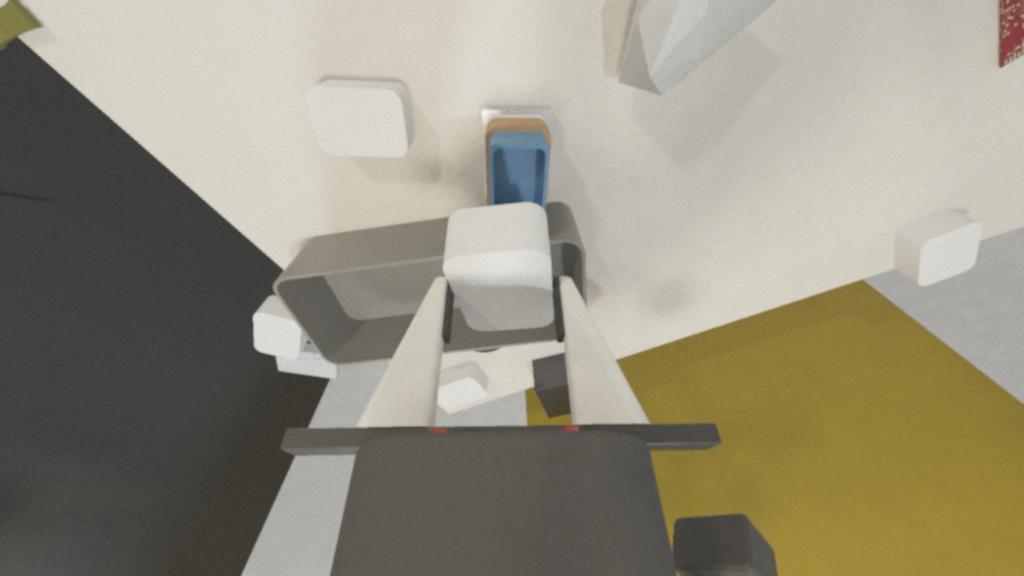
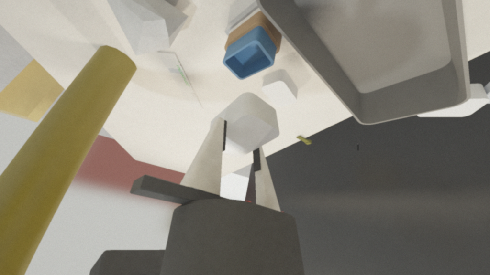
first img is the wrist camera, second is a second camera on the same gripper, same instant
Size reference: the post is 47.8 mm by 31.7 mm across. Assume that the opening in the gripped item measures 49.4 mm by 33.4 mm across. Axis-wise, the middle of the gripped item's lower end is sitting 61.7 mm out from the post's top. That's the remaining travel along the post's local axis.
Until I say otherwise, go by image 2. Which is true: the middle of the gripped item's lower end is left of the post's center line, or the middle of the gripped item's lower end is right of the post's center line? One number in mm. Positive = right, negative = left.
8
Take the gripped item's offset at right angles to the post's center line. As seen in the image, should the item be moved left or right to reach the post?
Left
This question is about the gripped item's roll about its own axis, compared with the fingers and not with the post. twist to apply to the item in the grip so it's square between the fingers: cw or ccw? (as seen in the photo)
cw
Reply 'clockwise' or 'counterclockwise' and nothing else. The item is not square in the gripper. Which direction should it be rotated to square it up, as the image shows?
clockwise
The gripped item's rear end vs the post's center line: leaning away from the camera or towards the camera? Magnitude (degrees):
Towards, 13 deg
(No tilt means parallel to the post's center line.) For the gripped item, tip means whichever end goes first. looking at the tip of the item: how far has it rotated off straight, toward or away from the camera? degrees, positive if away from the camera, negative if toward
+13°
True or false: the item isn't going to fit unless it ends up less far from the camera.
True
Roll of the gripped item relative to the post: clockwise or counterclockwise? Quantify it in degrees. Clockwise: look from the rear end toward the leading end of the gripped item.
Counterclockwise, 8 deg
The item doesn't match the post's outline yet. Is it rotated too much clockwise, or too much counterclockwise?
It's rotated too much counterclockwise.
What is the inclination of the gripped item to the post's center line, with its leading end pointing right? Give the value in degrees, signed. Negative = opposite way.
-10
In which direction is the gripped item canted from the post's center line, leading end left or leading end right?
Left
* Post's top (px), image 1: (518, 187)
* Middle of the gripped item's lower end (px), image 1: (504, 252)
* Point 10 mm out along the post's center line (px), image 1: (519, 194)
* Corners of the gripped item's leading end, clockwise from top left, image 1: (443, 210), (545, 199), (550, 284), (473, 291)
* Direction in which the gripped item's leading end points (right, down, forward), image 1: [-0.02, -0.82, 0.57]
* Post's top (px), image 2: (247, 62)
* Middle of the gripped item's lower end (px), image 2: (242, 118)
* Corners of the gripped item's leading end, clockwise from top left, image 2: (207, 123), (247, 88), (279, 112), (238, 139)
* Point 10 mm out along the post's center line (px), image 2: (245, 70)
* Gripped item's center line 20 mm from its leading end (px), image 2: (242, 136)
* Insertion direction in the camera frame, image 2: [0.20, -0.89, 0.41]
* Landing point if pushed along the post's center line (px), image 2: (254, 67)
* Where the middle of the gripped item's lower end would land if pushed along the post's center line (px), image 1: (503, 192)
